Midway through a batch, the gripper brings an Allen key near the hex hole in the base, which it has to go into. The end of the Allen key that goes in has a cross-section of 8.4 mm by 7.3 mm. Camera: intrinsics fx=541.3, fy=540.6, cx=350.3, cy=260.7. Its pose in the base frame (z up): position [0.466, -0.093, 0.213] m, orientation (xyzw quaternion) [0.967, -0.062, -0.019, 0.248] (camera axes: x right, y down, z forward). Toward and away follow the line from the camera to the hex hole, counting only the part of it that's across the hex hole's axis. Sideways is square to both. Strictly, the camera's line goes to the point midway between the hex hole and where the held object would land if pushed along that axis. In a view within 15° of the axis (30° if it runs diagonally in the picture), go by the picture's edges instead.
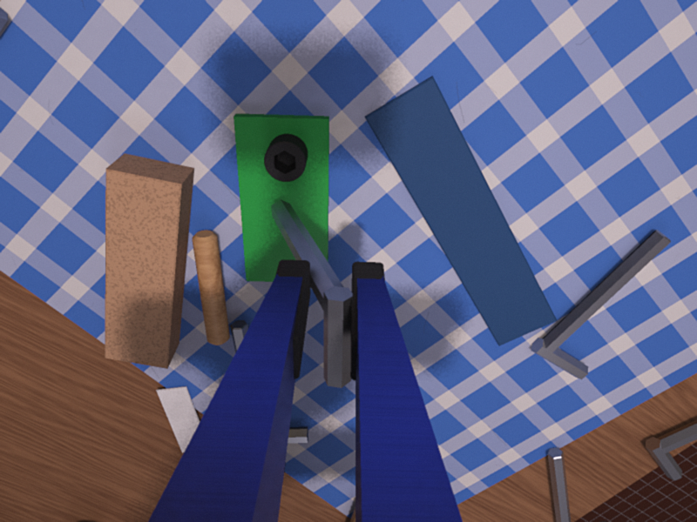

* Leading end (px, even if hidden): (280, 208)
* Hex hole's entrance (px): (284, 162)
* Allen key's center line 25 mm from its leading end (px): (296, 235)
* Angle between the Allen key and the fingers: 19°
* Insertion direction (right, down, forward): [0.01, -0.48, 0.88]
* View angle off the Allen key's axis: 25°
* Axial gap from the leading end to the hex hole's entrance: 1 mm
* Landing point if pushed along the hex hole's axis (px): (280, 207)
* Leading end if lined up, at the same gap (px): (284, 163)

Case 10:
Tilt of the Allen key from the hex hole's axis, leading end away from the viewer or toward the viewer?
Away

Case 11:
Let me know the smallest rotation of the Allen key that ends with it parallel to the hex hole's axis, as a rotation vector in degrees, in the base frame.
[-2, -19, 0]

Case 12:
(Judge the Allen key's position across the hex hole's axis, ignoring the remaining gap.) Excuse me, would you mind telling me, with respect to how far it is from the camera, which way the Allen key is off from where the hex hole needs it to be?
Too far from the camera

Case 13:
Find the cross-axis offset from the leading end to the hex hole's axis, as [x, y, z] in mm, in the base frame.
[5.0, 18.0, 0.0]

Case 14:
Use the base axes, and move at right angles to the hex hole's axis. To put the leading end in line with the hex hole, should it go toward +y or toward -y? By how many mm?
+y, 18 mm

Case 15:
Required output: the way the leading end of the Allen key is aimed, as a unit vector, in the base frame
[-0.33, 0.04, -0.94]

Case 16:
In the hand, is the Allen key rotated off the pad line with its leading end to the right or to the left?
Left

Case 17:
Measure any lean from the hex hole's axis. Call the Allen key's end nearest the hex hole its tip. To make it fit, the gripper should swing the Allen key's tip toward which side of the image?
Right

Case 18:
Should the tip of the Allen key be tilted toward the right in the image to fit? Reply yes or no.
yes

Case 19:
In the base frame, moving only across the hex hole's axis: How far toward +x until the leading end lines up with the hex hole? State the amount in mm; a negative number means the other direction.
5
